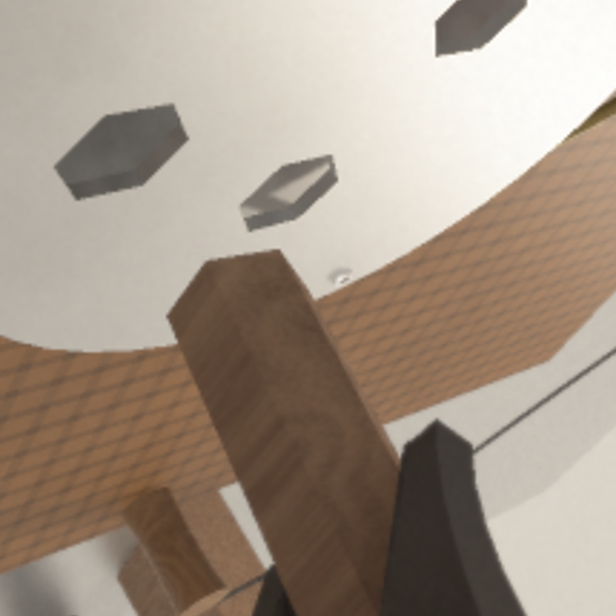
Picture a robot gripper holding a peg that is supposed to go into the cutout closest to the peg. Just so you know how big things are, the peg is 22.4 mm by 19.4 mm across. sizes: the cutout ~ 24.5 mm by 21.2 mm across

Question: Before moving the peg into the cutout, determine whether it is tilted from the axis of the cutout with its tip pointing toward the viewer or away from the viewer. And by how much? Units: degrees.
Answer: 20° away
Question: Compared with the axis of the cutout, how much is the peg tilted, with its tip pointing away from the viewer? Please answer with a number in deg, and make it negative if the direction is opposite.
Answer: 20
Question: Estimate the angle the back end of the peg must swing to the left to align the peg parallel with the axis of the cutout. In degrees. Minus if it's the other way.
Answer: -5
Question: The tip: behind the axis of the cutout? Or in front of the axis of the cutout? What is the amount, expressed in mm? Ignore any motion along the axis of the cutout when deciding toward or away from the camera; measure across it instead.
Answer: 5.5 mm in front
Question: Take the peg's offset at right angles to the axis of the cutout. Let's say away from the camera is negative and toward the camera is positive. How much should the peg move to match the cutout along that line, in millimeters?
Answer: -5.5 mm
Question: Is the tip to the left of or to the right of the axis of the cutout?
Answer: Right
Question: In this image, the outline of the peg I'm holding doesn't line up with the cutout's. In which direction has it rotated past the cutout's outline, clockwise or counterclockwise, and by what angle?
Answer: Counterclockwise, 8°.
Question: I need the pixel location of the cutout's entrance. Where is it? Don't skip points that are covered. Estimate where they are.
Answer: (123, 152)
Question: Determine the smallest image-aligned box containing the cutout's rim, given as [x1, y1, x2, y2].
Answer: [56, 104, 187, 198]
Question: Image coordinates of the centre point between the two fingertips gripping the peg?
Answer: (366, 503)
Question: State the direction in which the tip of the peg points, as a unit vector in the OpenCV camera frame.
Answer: [-0.46, -0.67, 0.58]
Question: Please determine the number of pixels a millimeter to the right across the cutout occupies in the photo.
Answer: 6.2
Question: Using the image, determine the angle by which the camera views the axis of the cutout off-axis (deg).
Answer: 59
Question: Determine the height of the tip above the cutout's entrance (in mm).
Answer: 35.5
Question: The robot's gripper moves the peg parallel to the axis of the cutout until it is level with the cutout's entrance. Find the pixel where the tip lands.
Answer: (129, 128)
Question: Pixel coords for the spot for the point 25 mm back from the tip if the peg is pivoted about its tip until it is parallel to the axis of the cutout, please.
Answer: (323, 435)
